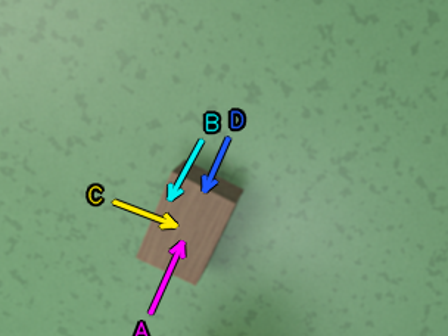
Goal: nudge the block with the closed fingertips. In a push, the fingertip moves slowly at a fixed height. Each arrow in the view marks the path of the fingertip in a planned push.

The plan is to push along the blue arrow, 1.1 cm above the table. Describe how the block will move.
It slides along with almost no turn.
